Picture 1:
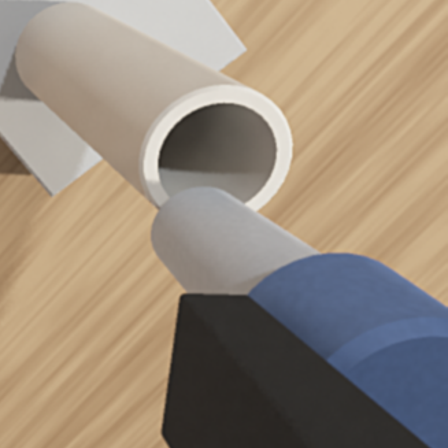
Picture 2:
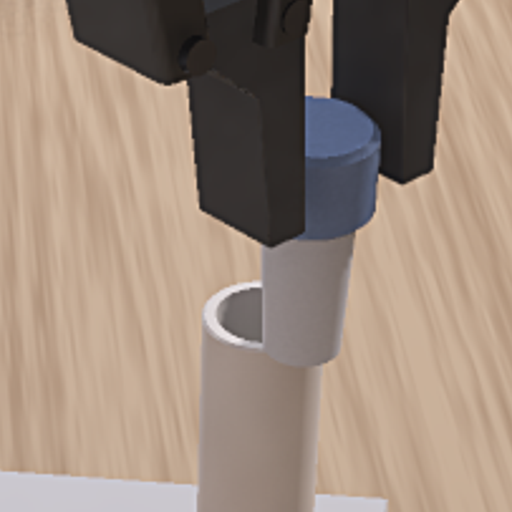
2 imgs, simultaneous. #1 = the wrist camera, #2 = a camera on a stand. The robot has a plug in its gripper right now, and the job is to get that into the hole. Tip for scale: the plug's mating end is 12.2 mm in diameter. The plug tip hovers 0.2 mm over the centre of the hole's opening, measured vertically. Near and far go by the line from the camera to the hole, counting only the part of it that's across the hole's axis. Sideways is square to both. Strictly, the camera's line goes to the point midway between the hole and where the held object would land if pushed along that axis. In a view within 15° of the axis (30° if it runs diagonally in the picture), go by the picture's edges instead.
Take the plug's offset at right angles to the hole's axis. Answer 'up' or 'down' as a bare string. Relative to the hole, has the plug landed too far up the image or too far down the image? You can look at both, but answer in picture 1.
down
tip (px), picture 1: (197, 230)
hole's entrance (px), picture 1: (217, 159)
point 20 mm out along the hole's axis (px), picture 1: (330, 239)
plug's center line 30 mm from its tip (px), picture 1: (380, 393)
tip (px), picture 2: (301, 343)
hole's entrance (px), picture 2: (263, 314)
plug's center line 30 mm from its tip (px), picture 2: (312, 152)
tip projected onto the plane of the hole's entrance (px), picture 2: (301, 344)
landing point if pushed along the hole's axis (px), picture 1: (196, 229)
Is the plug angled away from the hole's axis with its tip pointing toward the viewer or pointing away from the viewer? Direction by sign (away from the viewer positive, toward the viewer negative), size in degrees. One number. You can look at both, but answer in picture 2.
0
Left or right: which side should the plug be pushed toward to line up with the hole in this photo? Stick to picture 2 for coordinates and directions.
left
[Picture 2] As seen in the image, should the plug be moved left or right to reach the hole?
Left
